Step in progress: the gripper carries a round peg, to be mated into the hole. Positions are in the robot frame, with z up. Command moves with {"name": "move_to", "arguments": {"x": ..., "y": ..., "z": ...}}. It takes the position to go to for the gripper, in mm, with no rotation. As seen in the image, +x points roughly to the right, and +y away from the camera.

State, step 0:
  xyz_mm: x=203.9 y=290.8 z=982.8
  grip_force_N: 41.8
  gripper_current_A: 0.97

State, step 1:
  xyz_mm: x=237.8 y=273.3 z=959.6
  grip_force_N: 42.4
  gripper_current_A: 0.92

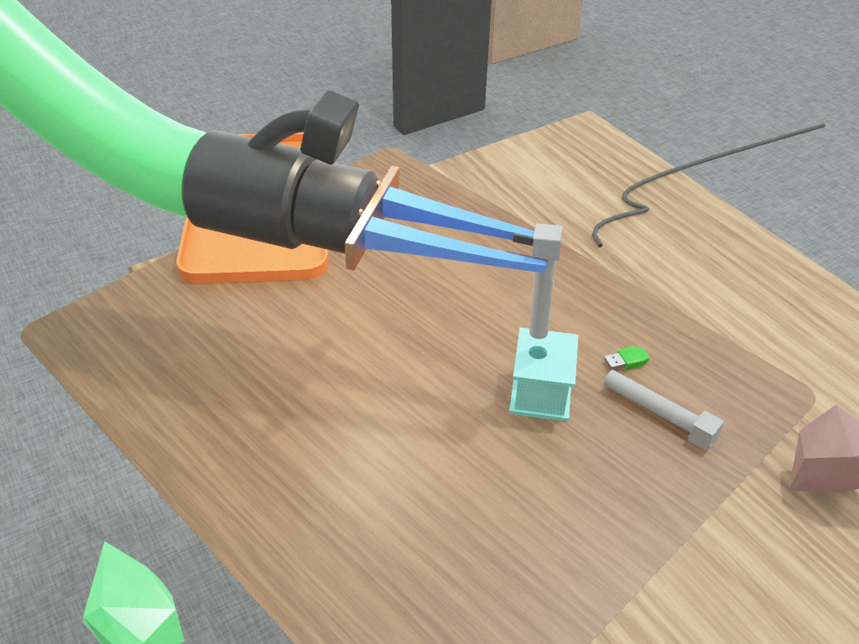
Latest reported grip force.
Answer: 42.4 N
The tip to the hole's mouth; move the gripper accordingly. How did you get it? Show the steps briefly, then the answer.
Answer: Now at x=237.8 y=273.3 z=959.6
Move by x=1.5 y=-0.1 z=-19.2
x: 237.8 + 1.5 = 239.3
y: 273.3 - 0.1 = 273.2
z: 959.6 - 19.2 = 940.4
Answer: {"name": "move_to", "arguments": {"x": 239.3, "y": 273.2, "z": 940.4}}
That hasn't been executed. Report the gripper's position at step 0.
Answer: x=203.9 y=290.8 z=982.8
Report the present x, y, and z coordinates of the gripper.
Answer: x=237.8 y=273.3 z=959.6
